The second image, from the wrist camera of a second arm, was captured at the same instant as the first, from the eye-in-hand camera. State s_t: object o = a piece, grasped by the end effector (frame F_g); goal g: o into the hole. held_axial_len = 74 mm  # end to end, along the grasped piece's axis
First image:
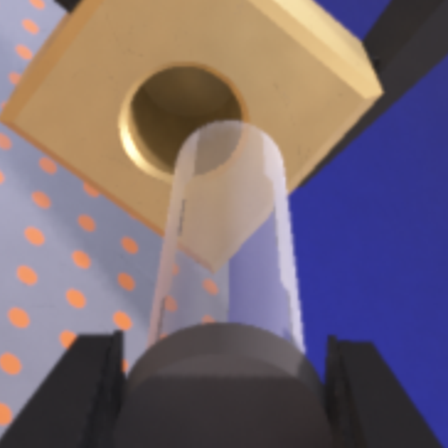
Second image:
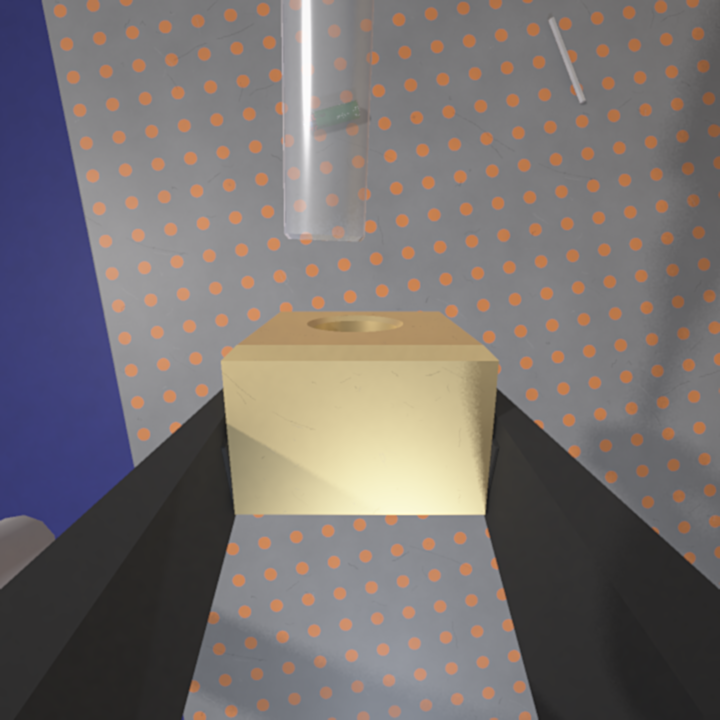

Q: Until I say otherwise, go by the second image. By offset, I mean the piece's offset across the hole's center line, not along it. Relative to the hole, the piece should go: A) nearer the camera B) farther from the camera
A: B
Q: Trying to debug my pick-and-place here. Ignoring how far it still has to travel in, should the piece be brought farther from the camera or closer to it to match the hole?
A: Farther
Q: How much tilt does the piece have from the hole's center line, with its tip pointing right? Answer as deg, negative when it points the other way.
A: -2
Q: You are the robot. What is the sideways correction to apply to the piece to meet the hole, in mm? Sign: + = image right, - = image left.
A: +7 mm
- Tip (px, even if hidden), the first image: [229, 170]
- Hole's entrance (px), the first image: [184, 125]
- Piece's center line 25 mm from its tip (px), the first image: [228, 234]
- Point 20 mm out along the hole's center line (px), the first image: [181, 169]
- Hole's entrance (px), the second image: [355, 322]
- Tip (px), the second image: [324, 240]
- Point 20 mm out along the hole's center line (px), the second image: [354, 235]
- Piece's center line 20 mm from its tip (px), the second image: [326, 138]
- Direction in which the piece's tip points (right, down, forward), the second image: [-0.04, 0.96, 0.28]
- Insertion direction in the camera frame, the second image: [0.00, 0.97, 0.26]
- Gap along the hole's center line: 19 mm
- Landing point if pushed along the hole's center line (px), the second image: [326, 326]
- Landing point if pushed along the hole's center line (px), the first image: [228, 129]
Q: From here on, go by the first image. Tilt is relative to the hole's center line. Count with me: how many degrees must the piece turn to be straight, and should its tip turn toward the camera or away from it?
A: 2 degrees, toward the camera.
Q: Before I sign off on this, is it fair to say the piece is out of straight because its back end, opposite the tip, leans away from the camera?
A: No
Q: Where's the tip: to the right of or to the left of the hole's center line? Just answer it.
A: Right
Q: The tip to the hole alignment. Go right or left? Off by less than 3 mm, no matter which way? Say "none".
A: Left
